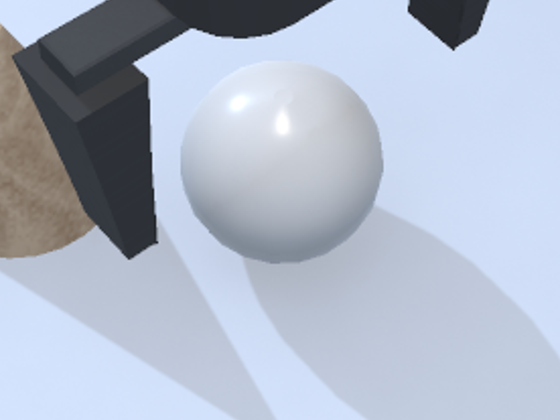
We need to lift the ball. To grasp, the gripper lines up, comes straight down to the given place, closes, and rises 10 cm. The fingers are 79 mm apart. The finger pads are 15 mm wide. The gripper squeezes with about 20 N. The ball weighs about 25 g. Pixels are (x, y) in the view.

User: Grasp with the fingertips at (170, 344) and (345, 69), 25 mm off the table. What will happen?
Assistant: It's held firmly, and lifts cleanly.
